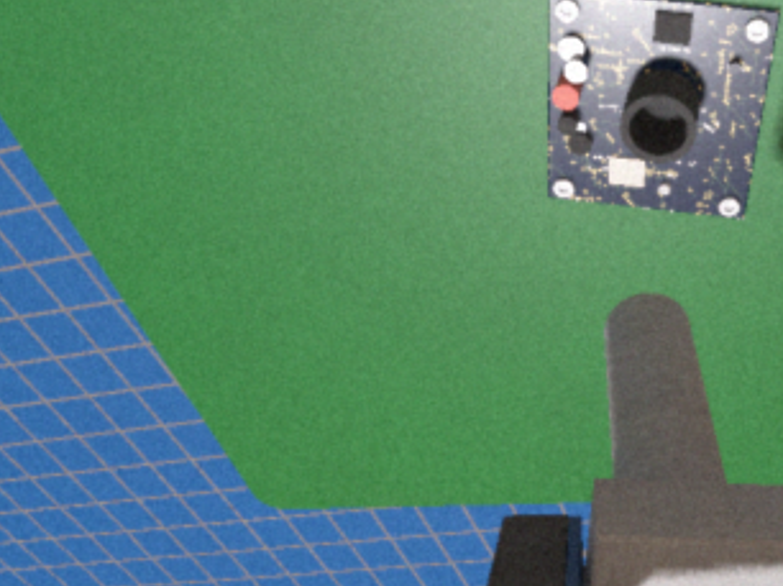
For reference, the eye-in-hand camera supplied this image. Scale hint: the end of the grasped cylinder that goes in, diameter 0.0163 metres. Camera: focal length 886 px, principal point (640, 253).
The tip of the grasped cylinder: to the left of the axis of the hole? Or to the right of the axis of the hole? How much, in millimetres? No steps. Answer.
Right, 3.9 mm

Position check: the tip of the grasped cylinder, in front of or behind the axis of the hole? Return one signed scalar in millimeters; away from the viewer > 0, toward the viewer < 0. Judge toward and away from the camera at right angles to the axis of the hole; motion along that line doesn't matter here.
-9.9

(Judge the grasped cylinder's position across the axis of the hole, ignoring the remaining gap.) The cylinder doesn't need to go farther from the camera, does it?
Yes, it does.

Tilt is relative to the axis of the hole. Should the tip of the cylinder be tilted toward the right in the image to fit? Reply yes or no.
yes

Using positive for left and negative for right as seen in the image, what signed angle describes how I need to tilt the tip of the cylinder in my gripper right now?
-8.1°

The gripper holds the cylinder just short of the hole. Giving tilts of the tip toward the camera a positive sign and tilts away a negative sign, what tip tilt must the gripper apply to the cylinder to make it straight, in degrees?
+12.5°

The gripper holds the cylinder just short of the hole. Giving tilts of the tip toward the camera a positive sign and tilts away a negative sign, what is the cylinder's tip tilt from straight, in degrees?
-12.5°

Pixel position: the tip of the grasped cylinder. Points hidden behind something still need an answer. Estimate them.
(646, 325)

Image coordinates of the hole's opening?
(658, 130)

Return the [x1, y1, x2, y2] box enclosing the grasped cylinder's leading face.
[613, 296, 679, 353]

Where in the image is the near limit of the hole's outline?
(661, 104)

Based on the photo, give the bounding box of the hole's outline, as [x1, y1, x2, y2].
[628, 103, 687, 155]

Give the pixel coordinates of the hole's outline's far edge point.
(654, 155)

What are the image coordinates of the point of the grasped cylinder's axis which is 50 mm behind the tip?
(673, 508)

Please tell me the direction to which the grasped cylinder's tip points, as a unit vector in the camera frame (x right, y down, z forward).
[-0.07, -0.44, 0.89]

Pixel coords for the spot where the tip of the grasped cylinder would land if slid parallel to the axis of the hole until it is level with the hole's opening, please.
(676, 100)
